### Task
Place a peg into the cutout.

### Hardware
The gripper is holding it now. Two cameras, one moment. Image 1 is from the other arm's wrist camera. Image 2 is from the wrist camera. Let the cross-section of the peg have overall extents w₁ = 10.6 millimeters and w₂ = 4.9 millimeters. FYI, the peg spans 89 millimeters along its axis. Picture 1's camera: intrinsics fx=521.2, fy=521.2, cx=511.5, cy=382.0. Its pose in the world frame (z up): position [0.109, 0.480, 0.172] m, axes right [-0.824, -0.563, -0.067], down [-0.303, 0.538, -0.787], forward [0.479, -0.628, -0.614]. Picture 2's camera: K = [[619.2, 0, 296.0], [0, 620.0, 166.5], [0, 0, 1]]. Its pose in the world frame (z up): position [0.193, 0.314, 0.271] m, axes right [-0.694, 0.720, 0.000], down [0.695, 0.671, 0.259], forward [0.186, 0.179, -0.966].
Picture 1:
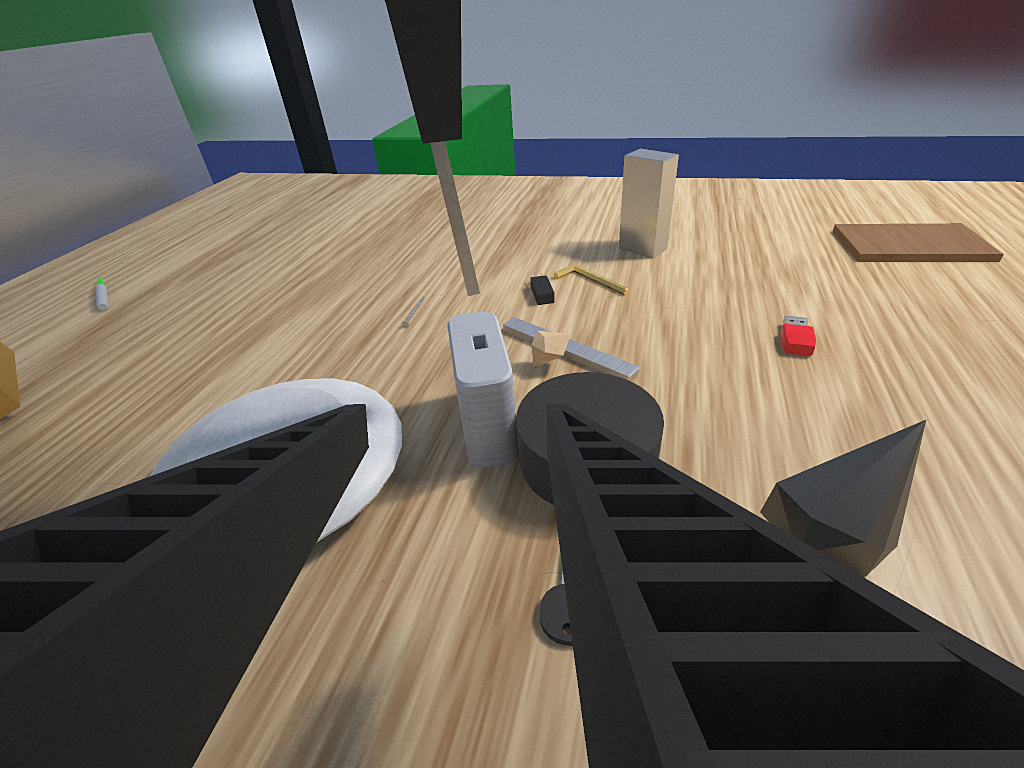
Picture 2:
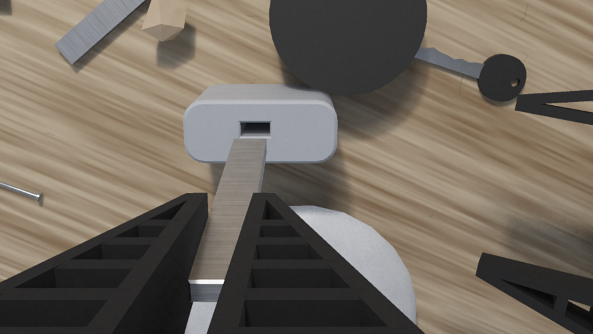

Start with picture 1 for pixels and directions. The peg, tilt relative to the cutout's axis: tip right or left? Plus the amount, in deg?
6 degrees right
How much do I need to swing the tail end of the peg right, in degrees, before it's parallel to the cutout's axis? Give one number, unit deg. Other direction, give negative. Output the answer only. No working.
6
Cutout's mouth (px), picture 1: [479, 341]
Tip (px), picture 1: [472, 289]
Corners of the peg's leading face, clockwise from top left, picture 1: [467, 285], [476, 283], [478, 294], [469, 296]
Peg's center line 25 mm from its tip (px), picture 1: [459, 231]
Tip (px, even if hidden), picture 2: [250, 145]
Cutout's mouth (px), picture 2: [255, 129]
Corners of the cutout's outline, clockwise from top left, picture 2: [240, 122], [270, 122], [270, 136], [240, 136]
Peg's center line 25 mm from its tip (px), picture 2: [243, 172]
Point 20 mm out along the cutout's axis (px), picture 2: [251, 141]
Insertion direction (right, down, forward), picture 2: [0.00, -0.26, 0.97]
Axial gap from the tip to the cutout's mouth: 25.2 mm
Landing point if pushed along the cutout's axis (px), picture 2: [255, 129]
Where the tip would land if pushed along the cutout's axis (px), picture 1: [479, 341]
